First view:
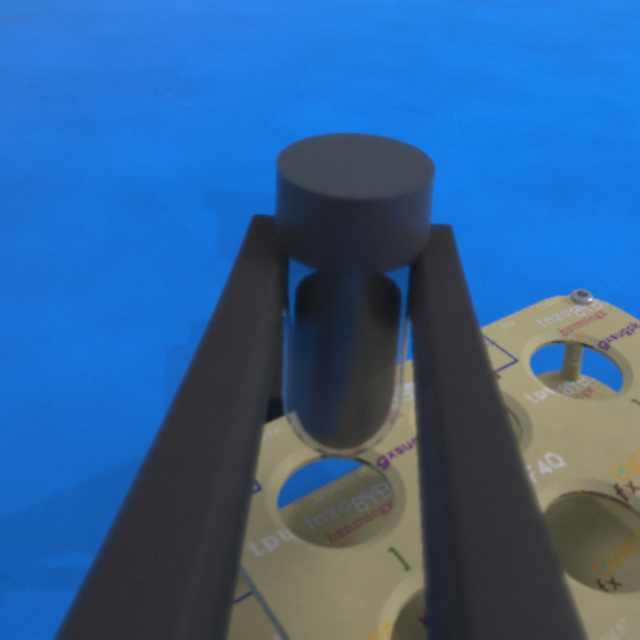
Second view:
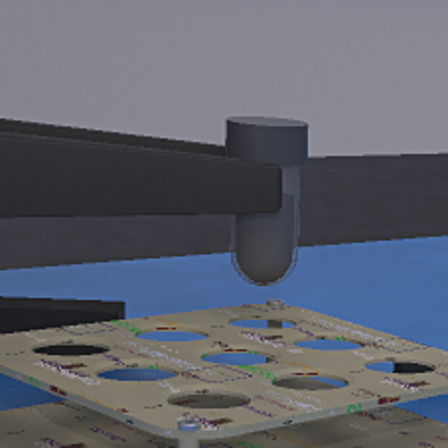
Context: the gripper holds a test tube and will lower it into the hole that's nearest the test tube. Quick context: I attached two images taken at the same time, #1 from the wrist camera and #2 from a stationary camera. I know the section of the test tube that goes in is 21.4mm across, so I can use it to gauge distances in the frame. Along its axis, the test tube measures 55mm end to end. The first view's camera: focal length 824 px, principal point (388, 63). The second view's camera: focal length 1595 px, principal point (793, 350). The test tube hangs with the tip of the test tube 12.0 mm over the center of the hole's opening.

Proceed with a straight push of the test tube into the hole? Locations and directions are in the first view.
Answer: Yes. It's lined up and straight, so guide it straight in.

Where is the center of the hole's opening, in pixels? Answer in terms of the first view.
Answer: (336, 492)

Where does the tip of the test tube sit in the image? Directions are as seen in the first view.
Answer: (339, 439)

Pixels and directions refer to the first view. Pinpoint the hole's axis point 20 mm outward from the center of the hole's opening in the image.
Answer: (342, 402)

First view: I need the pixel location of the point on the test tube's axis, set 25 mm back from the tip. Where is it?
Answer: (346, 320)

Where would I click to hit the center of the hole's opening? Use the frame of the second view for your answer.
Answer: (262, 319)

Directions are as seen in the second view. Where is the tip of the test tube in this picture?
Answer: (263, 285)

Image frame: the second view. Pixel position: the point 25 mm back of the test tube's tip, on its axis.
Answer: (265, 211)

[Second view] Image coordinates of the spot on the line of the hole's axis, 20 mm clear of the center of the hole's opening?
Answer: (264, 261)

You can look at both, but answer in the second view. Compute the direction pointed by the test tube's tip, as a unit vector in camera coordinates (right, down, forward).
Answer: [-0.10, 0.97, 0.22]

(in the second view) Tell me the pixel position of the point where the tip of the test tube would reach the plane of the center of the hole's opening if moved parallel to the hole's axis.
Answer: (262, 319)

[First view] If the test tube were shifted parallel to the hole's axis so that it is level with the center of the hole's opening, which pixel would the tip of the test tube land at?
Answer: (336, 492)

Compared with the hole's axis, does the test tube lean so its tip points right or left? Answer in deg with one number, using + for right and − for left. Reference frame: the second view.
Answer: 0
